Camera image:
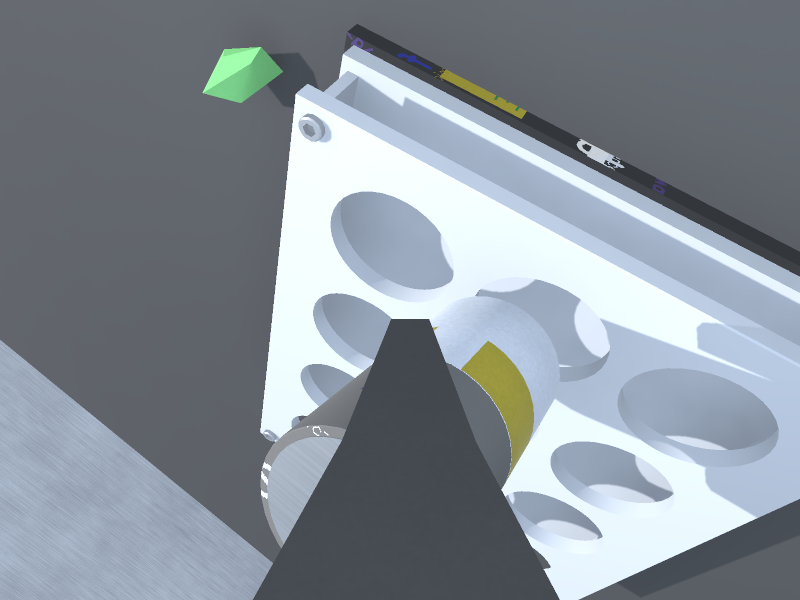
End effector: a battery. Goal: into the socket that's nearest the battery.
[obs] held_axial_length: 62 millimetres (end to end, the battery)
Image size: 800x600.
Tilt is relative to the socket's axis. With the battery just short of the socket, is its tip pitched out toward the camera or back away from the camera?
Back away from the camera

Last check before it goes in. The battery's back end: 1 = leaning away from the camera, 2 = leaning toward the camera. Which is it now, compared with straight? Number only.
2

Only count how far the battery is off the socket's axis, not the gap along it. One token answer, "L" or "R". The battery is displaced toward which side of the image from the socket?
L

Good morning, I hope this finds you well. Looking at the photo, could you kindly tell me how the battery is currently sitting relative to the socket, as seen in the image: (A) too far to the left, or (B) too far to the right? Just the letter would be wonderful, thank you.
A
